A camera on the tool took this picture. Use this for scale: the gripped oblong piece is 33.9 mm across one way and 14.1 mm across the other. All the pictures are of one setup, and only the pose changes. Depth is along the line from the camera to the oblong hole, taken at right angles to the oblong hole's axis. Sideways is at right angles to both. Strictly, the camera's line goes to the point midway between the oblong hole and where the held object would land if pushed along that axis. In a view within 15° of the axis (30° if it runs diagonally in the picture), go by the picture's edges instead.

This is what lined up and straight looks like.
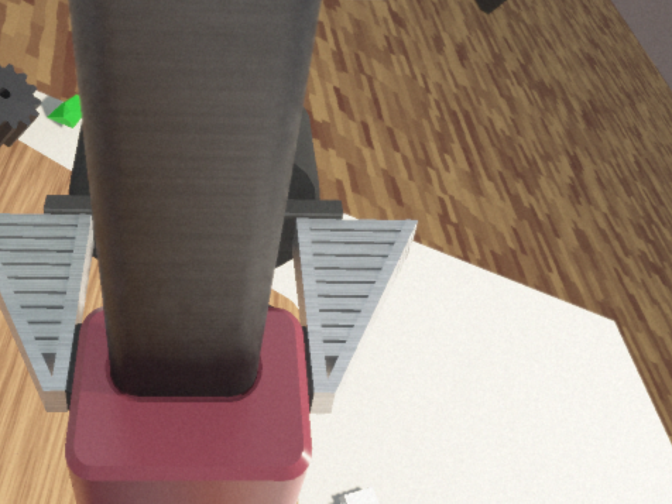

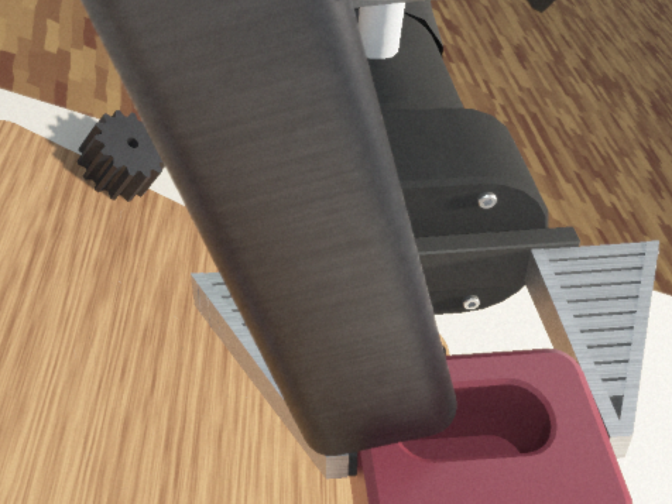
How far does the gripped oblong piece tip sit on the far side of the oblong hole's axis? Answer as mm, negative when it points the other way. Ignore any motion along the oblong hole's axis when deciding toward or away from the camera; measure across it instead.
-9.1
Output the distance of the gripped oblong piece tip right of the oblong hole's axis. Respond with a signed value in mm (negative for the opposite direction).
-19.1
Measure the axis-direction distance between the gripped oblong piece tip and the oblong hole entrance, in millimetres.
6.1 mm

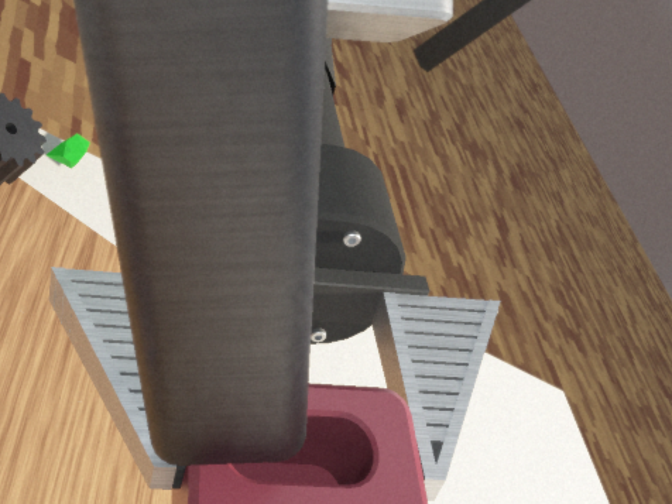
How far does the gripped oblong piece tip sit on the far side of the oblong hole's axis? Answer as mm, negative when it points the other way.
-8.8
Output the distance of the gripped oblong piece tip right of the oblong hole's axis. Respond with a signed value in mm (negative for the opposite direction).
-15.6
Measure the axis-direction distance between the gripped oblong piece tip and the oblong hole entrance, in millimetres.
7.2 mm

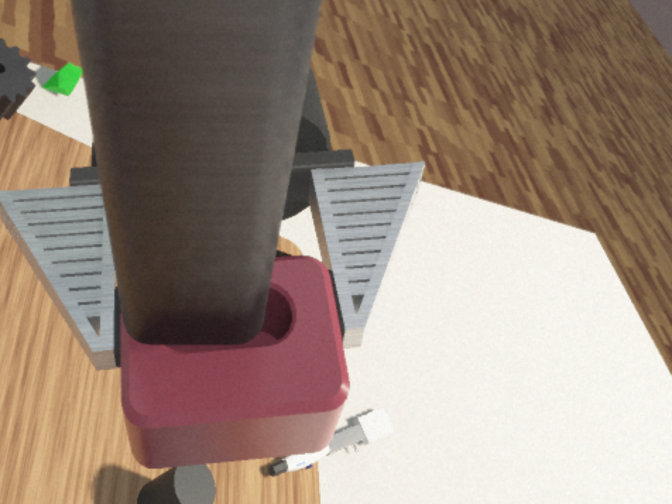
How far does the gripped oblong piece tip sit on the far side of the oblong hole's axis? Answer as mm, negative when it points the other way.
-1.3
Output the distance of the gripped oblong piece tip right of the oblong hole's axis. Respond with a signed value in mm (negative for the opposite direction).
-7.3
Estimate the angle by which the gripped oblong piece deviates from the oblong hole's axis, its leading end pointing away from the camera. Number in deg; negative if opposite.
2
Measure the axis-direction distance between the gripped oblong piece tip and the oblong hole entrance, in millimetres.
3.8 mm

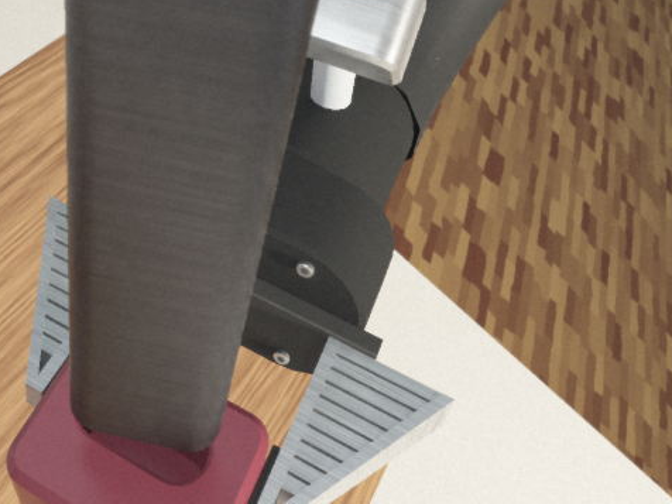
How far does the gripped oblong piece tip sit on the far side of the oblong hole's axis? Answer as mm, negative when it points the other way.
-2.4
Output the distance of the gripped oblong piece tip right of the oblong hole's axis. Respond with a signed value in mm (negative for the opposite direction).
1.0
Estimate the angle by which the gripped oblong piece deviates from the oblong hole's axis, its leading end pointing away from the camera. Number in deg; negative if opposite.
-4
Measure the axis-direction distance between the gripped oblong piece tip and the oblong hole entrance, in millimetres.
15.9 mm

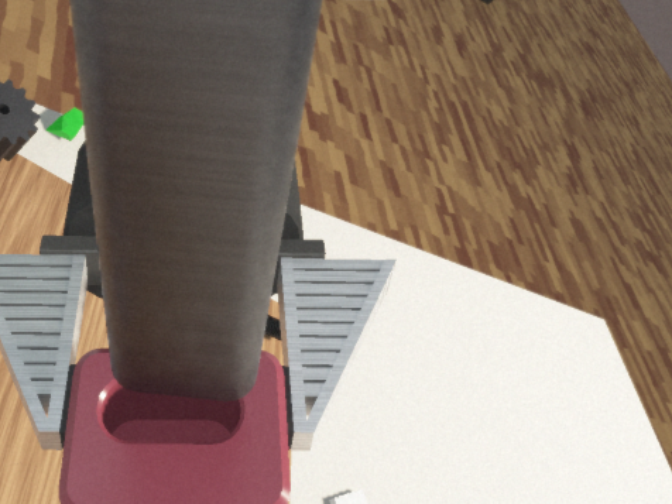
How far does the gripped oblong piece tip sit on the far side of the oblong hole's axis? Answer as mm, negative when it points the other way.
2.3
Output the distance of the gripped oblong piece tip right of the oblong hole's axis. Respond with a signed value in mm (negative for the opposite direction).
2.9
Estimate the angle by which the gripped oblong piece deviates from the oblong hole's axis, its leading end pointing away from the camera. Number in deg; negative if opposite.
-1
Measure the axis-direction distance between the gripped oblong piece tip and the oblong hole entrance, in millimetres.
19.6 mm

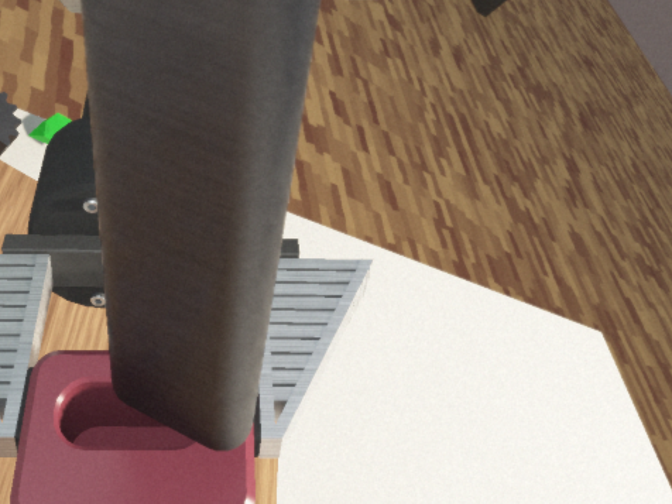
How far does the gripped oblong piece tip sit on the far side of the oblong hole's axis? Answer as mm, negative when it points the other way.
-1.8
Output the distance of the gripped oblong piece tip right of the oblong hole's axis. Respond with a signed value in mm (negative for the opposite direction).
11.3
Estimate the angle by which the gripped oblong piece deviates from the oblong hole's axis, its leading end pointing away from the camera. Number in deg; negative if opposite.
-3
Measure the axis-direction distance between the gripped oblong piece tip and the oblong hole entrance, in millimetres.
11.1 mm

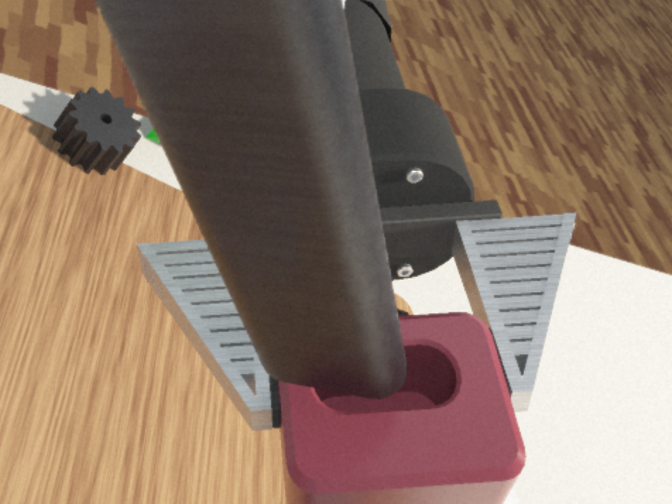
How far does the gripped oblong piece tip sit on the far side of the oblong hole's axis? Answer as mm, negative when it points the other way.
-3.7
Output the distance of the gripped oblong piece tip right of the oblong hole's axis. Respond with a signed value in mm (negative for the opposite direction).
-12.5
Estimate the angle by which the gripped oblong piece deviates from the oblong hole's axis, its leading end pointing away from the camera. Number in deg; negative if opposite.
2
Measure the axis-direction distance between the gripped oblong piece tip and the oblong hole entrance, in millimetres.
11.1 mm
